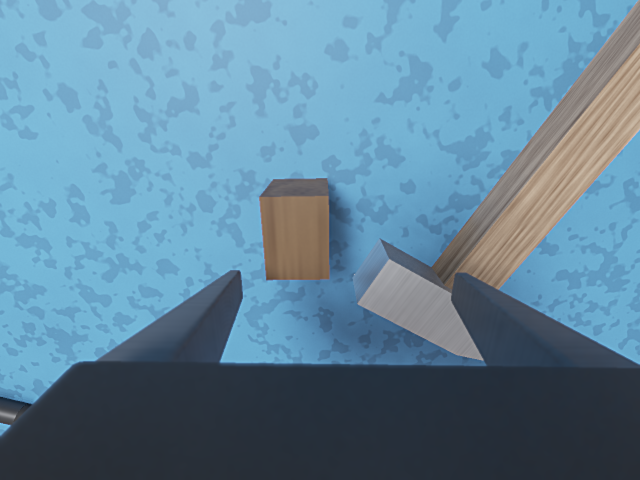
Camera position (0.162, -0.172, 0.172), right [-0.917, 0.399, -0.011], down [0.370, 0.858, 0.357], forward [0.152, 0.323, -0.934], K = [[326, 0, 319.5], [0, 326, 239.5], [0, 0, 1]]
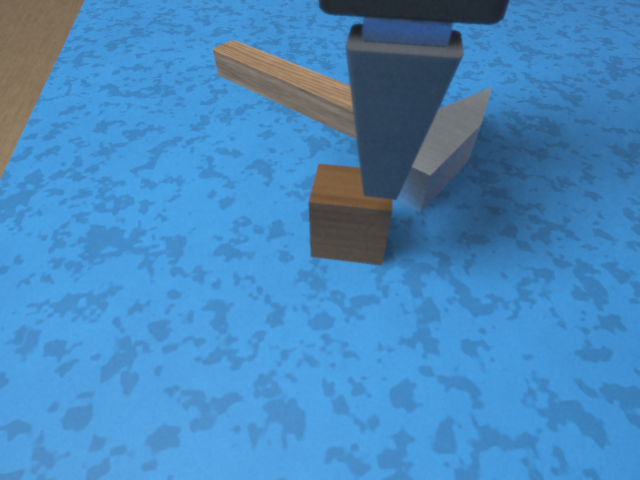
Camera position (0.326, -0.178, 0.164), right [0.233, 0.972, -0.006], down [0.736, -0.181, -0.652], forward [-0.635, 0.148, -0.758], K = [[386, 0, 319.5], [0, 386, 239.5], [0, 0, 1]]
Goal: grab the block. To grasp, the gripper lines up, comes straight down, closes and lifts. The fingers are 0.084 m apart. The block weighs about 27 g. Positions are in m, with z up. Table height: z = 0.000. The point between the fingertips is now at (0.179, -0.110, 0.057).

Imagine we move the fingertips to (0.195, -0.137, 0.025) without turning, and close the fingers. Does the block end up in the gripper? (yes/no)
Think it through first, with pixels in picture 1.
Open fingertips: (201, 216) and (379, 218)
Their height above the table: 0.025 m
Way in: clear.
The fingers overlap it by 0.016 m from their tips.
Width at the pads: 0.028 m
Once gripped, the pads press on it head-on.
Weight: about 27 g
Center of mass: (299, 225), 0.005 m horizontally from the middle of where it's gripped
The pads can hold that.
Answer: yes

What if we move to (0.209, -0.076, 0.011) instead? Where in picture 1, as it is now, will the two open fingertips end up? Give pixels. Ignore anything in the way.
(242, 312) and (387, 314)

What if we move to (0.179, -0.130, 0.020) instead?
(240, 215) and (414, 217)
